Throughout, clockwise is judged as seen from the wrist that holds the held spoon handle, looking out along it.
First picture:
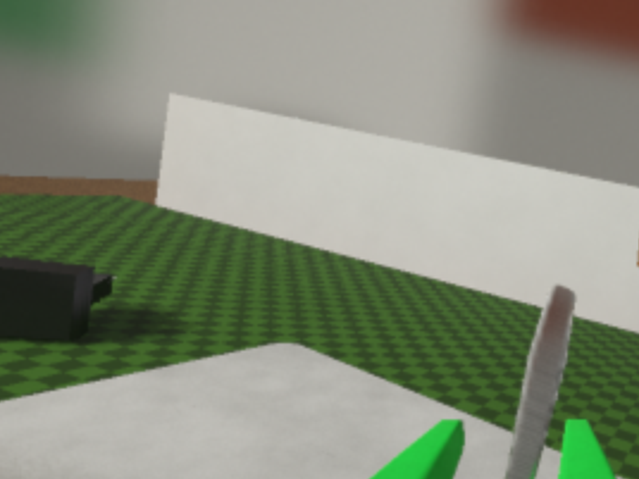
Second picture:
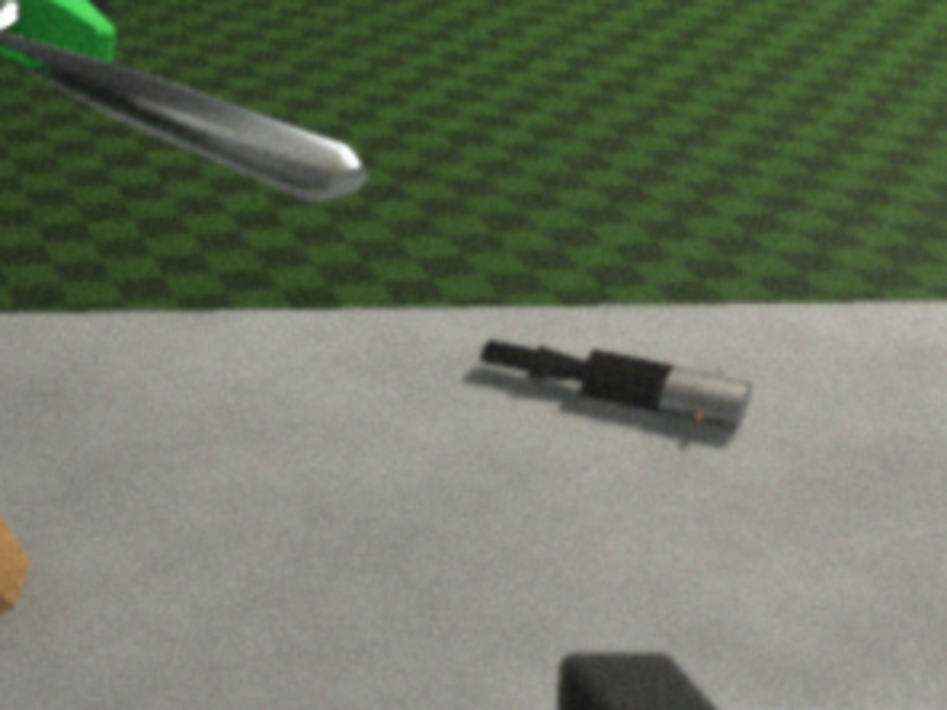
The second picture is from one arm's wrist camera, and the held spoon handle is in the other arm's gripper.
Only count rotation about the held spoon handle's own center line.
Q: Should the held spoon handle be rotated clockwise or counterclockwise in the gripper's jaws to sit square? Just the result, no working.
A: counterclockwise
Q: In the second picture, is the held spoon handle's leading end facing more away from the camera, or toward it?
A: toward
